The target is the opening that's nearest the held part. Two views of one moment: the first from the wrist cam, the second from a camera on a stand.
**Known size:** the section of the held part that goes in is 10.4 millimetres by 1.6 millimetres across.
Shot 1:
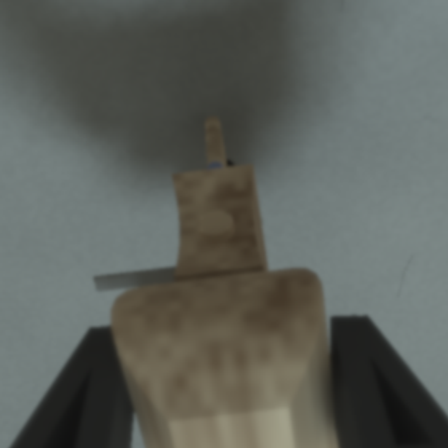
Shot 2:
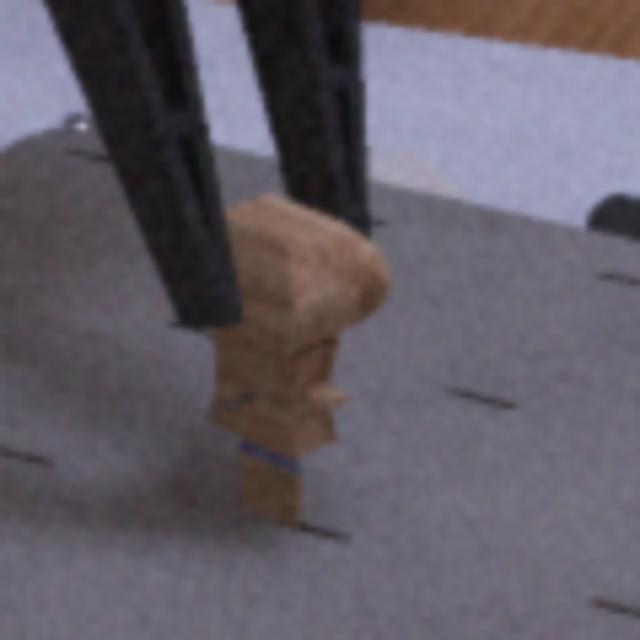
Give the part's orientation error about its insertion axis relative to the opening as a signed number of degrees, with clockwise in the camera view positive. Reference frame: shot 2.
15°
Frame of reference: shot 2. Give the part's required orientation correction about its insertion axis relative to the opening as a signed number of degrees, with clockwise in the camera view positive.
-15°
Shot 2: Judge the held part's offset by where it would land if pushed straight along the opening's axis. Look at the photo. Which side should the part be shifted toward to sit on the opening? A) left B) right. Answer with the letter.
B
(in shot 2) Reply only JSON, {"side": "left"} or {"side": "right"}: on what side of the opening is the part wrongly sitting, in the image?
{"side": "left"}
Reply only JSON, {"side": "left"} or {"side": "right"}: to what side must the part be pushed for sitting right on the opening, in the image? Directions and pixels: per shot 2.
{"side": "right"}
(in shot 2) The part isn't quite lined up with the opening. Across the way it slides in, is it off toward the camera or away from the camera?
away
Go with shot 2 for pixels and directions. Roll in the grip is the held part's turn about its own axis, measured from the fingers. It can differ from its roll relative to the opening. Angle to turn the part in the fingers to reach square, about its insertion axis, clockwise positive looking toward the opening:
+5°
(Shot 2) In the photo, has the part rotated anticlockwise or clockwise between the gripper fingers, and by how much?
It has rotated 5° anticlockwise between the fingers.
